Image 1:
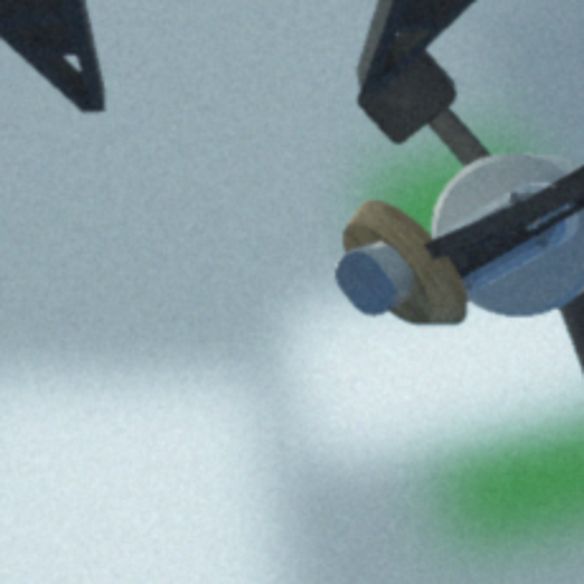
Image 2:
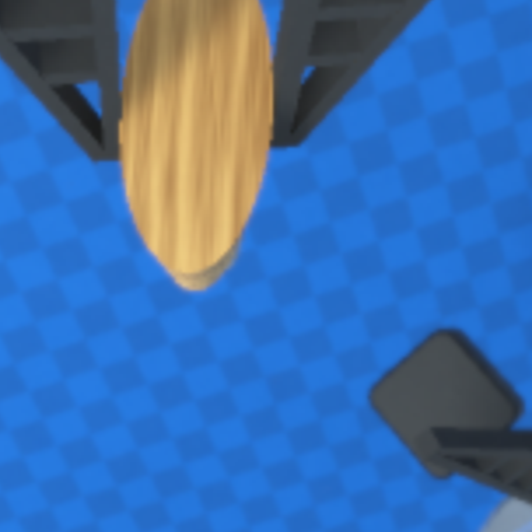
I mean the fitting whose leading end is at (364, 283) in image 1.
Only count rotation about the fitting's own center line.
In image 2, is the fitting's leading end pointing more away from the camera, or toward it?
away

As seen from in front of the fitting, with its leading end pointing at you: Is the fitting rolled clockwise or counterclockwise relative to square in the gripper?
counterclockwise
